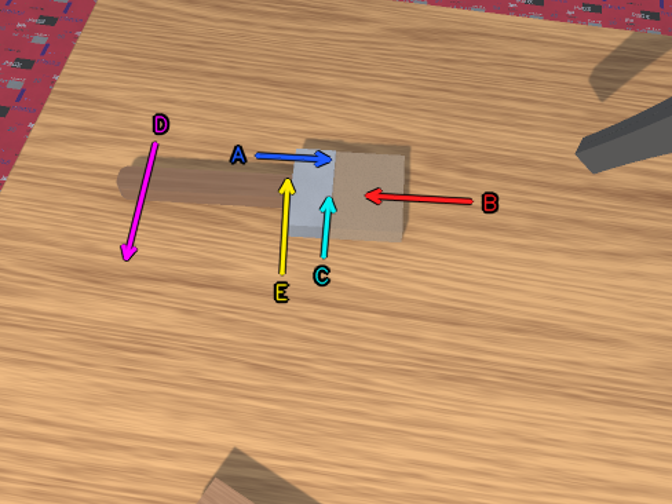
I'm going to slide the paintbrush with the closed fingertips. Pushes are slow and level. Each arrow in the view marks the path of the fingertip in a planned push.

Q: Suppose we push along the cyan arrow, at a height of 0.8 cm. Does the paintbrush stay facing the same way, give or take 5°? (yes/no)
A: no
